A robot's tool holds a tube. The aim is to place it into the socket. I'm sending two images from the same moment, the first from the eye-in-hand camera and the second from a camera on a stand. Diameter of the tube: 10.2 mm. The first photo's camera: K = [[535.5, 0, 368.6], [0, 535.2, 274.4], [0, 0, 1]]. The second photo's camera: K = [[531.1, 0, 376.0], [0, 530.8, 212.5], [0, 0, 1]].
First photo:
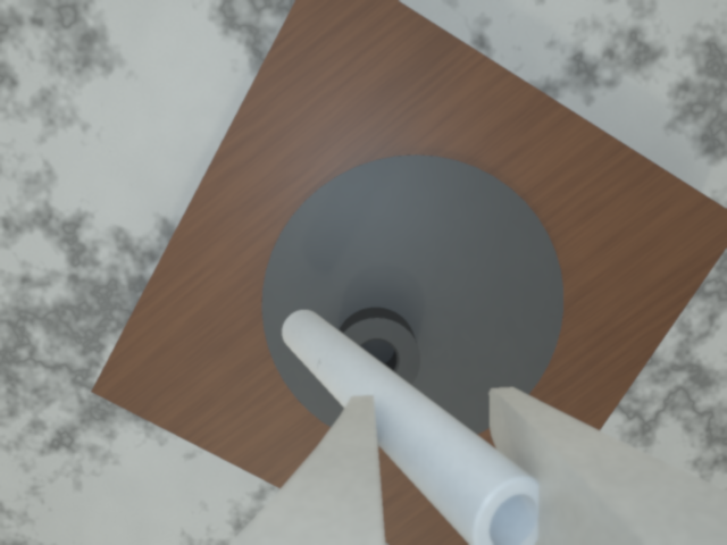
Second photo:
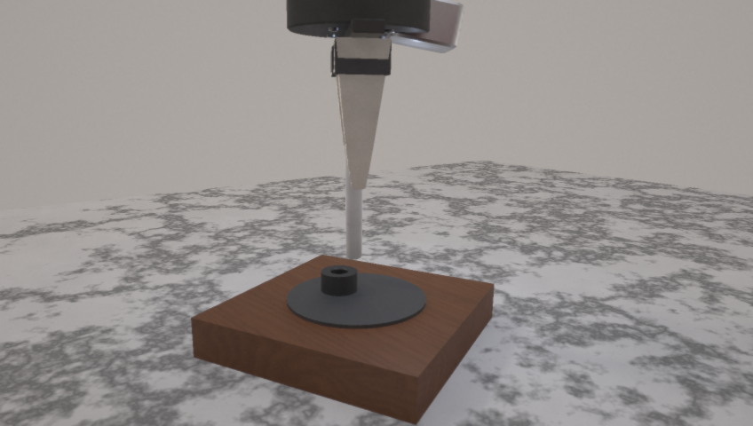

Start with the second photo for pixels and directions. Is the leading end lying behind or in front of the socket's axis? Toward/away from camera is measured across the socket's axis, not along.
behind
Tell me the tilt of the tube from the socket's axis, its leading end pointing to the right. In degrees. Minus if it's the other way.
1
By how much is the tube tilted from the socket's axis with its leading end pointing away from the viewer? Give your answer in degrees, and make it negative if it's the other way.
23
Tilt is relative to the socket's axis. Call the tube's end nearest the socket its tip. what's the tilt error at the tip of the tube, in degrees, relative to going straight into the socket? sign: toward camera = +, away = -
-23°
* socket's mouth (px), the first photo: (376, 360)
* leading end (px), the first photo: (302, 330)
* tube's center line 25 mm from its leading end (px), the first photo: (339, 363)
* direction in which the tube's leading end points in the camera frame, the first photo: [-0.40, -0.17, 0.90]
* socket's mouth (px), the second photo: (339, 270)
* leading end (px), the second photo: (354, 254)
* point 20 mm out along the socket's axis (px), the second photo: (339, 239)
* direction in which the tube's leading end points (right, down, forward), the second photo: [-0.02, 0.82, 0.58]
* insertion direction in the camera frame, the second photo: [-0.01, 0.98, 0.22]
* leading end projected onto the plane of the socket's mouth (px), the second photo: (354, 261)
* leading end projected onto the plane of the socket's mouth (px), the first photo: (304, 325)
